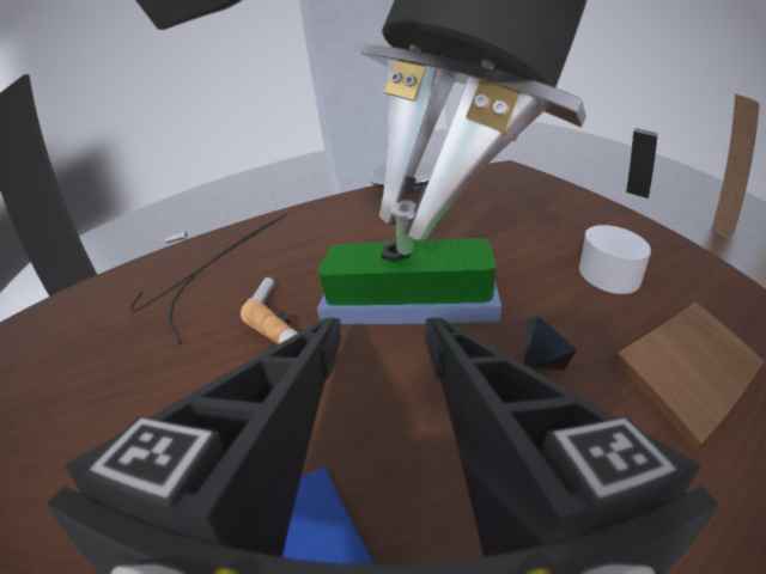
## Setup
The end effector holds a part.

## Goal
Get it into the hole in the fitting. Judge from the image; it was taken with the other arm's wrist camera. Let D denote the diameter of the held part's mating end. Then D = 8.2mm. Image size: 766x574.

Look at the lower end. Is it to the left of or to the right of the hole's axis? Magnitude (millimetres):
4.8 mm right
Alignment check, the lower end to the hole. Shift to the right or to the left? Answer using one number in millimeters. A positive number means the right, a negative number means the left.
-4.8
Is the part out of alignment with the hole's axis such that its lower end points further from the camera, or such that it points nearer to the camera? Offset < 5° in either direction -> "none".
further
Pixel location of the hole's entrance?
[395, 248]
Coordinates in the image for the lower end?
[405, 248]
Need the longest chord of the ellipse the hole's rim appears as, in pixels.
17
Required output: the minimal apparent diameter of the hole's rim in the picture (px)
8
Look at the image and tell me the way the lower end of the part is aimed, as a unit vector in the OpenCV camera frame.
[0.06, 0.60, 0.80]
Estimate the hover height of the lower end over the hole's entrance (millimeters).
2.0
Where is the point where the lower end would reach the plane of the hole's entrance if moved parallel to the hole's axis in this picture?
[405, 251]
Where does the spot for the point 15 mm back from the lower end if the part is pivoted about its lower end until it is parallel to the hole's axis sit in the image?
[402, 220]
